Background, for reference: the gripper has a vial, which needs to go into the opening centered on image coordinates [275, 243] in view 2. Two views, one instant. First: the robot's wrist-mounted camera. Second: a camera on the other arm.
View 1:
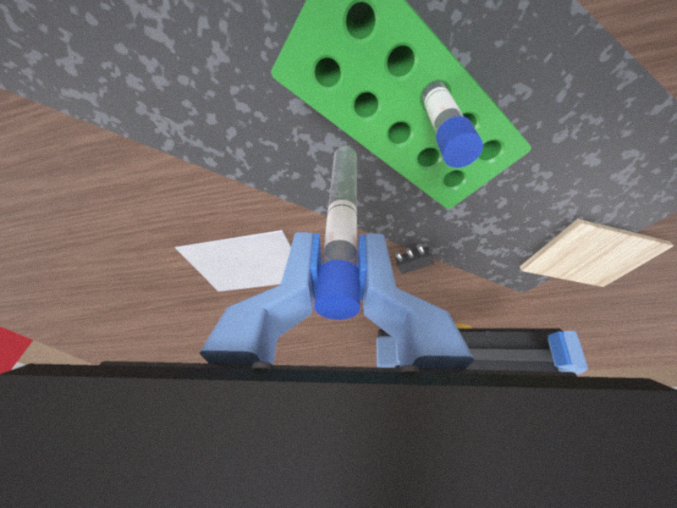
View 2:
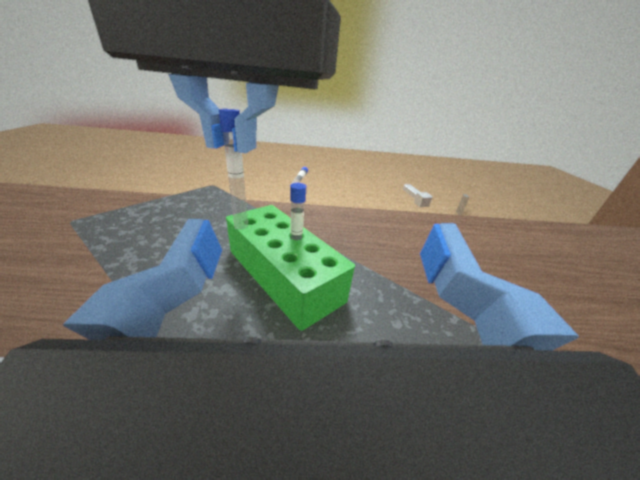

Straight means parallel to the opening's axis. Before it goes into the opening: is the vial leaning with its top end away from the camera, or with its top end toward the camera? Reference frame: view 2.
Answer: away
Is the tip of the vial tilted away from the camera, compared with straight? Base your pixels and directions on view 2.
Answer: No
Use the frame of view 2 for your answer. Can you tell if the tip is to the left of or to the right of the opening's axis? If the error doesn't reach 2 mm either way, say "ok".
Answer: left
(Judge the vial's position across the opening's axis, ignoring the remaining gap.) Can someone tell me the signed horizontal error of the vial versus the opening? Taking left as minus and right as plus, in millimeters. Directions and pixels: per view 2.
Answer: -30.5 mm
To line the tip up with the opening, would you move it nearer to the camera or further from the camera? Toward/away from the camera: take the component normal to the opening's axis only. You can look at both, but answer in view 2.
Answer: nearer
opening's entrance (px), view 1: (399, 134)
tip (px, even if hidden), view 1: (345, 155)
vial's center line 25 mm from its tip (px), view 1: (344, 180)
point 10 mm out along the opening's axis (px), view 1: (401, 143)
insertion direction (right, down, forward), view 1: [0.02, -0.76, 0.65]
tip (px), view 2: (241, 226)
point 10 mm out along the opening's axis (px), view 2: (274, 235)
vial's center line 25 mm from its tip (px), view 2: (238, 202)
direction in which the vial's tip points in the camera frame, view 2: [-0.07, 0.85, 0.52]
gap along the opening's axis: 15.5 mm
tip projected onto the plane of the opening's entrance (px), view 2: (242, 240)
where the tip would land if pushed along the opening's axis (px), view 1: (345, 141)
